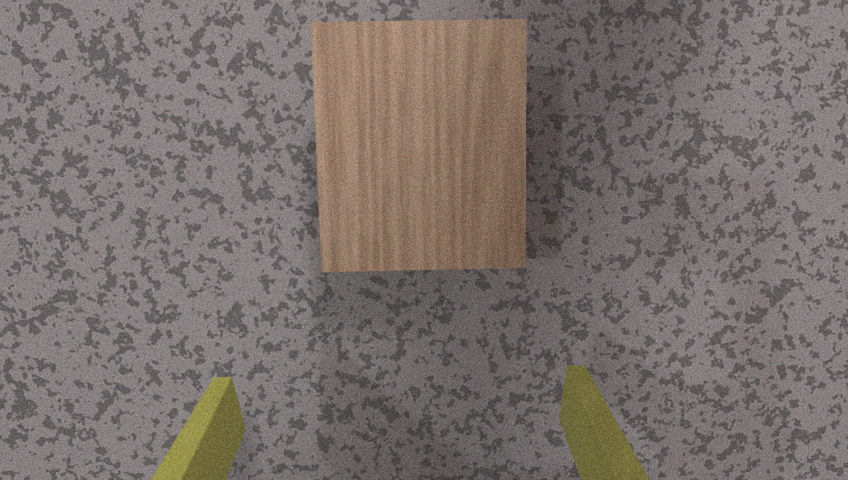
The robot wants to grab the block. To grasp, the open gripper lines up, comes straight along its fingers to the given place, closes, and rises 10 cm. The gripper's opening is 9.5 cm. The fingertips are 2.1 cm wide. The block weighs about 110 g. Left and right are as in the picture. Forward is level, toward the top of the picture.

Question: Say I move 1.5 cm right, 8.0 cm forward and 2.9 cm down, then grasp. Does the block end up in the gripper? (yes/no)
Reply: yes

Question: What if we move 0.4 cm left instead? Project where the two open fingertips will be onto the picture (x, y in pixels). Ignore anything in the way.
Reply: [227, 404] and [550, 393]
